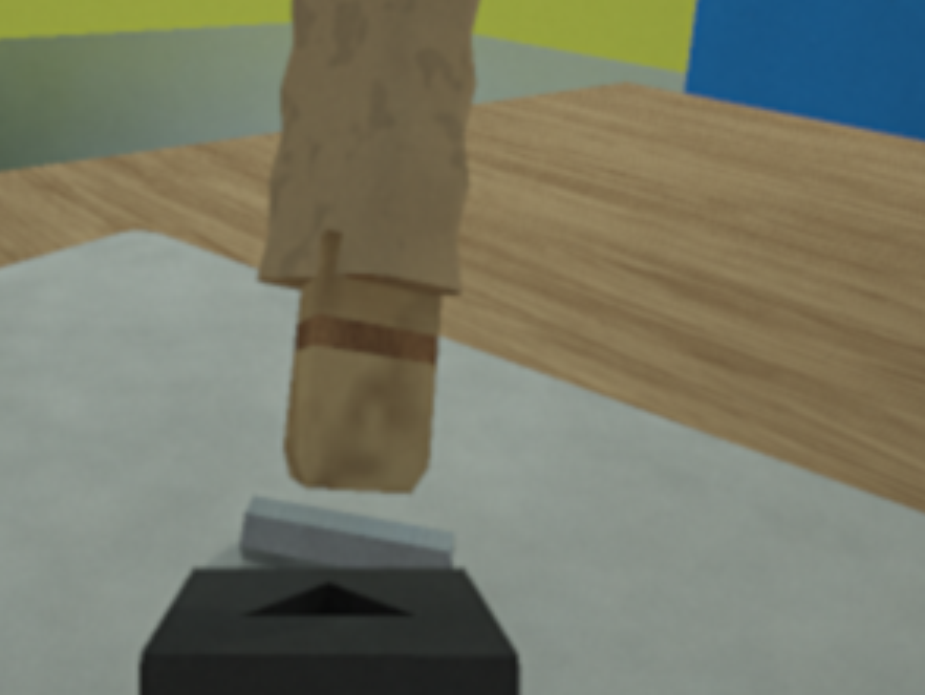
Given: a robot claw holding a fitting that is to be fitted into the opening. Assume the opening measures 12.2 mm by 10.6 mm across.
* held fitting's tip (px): (335, 486)
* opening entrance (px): (328, 604)
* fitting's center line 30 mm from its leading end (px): (374, 85)
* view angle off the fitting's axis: 86.2 degrees
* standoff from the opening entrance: 8 mm
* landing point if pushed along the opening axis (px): (336, 611)
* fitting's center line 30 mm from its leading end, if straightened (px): (333, 77)
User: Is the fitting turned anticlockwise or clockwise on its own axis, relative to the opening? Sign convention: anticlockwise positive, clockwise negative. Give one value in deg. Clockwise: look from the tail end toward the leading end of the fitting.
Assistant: +38.8
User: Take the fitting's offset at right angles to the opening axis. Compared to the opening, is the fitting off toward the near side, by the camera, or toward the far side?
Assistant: Toward the near side, 2 mm.
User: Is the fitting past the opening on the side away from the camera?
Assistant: No
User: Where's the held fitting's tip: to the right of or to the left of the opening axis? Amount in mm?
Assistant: 0 mm
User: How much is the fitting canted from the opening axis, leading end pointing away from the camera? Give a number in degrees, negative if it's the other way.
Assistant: -3.3
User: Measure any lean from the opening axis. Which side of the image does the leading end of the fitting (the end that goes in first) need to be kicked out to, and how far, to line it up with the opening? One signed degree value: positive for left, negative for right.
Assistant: -6.3°
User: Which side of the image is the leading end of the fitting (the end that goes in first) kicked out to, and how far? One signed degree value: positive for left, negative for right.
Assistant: 6.3°
